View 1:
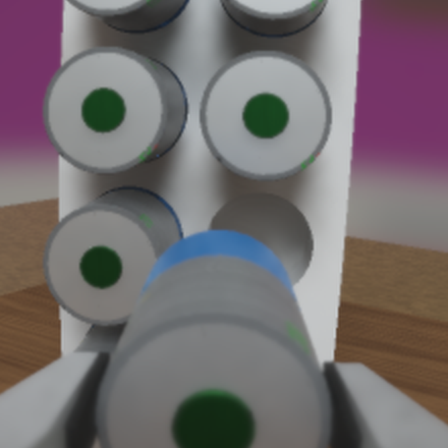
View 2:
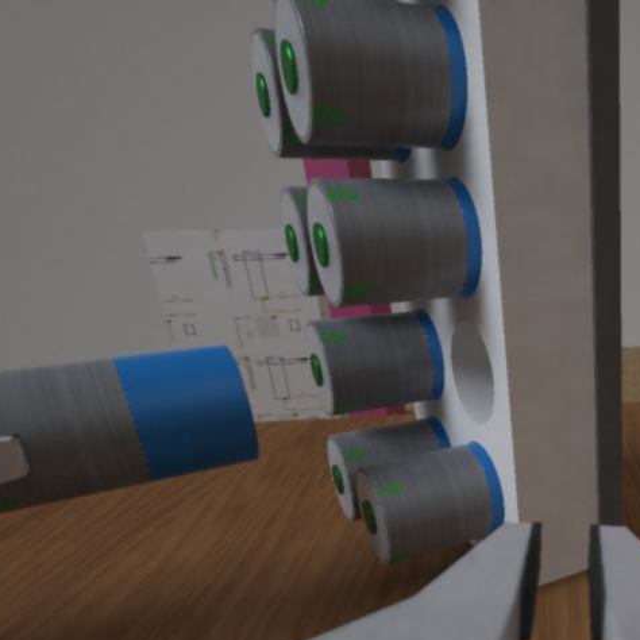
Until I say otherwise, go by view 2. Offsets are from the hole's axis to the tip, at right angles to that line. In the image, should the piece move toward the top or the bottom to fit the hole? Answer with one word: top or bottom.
bottom
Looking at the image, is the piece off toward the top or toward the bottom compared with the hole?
It's off toward the top of the image.
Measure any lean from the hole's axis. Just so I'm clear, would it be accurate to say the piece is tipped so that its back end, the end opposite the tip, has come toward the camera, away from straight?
Yes
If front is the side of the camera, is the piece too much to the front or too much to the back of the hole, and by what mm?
Too much to the back, 7.7 mm.
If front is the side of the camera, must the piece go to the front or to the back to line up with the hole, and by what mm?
To the front, 7.7 mm.
